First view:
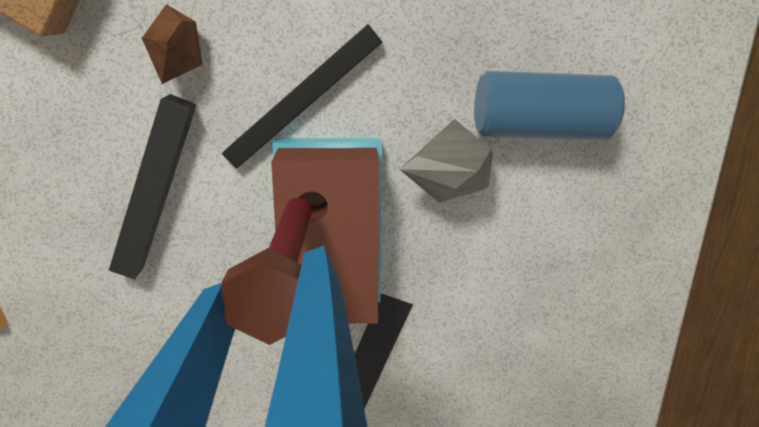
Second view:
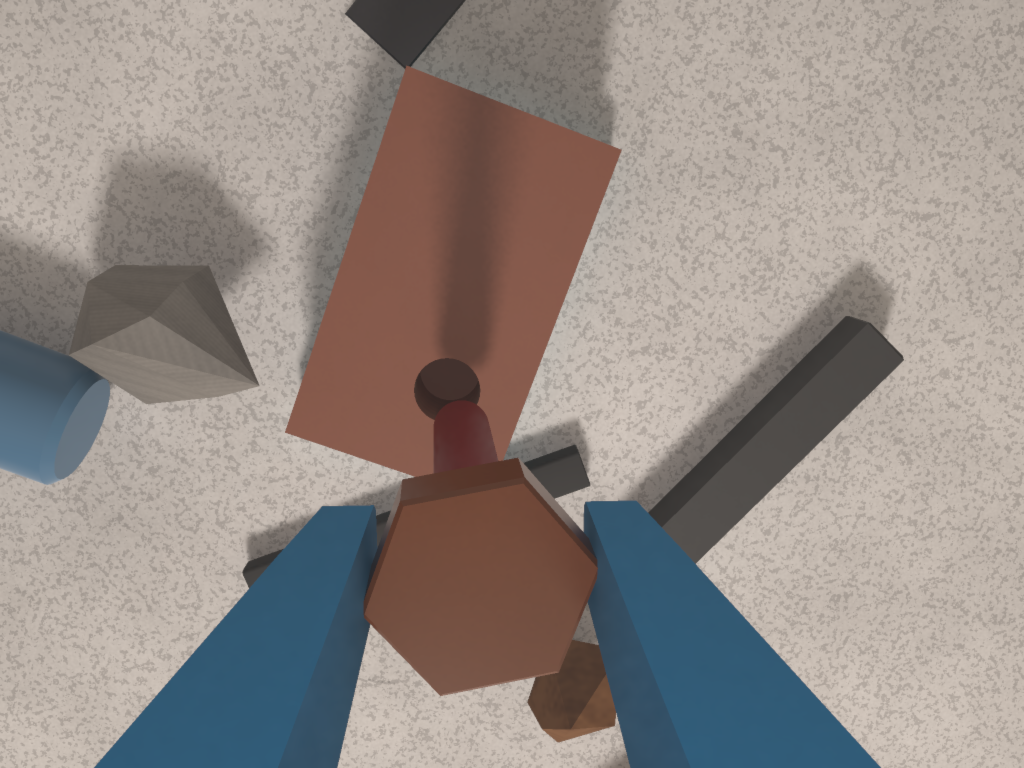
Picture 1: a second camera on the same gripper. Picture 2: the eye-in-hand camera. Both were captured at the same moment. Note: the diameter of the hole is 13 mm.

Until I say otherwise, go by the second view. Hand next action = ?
Tilt the held peg's tail end 3° to the left, pivoting on its tip. Move the held peg 2.9 mm to the left and 4.3 mm toward the top of the picture. Then push it straight in.
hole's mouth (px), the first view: [311, 206]
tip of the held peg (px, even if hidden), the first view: [298, 209]
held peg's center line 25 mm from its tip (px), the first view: [289, 235]
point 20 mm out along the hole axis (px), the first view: [308, 225]
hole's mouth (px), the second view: [447, 390]
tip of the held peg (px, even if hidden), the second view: [461, 425]
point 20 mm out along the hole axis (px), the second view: [443, 415]
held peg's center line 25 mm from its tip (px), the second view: [466, 465]
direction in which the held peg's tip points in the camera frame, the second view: [-0.09, -0.20, 0.98]
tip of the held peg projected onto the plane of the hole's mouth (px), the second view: [462, 411]
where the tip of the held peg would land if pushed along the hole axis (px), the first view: [301, 199]
